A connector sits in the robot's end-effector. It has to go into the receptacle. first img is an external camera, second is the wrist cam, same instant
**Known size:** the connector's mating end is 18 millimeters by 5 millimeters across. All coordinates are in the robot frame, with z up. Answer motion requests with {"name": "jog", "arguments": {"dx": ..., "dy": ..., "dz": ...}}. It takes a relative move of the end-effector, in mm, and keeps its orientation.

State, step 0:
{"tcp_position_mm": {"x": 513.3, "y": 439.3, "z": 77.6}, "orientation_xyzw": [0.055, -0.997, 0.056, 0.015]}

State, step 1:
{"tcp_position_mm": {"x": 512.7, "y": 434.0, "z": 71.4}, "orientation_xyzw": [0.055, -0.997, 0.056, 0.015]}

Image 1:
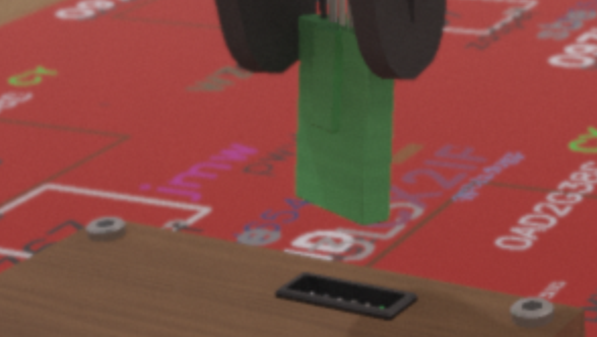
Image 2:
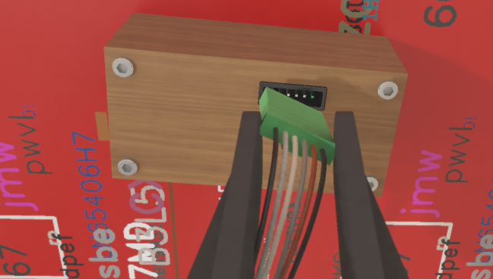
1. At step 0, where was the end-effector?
{"x": 513.3, "y": 439.3, "z": 77.6}

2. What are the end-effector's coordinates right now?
{"x": 512.7, "y": 434.0, "z": 71.4}
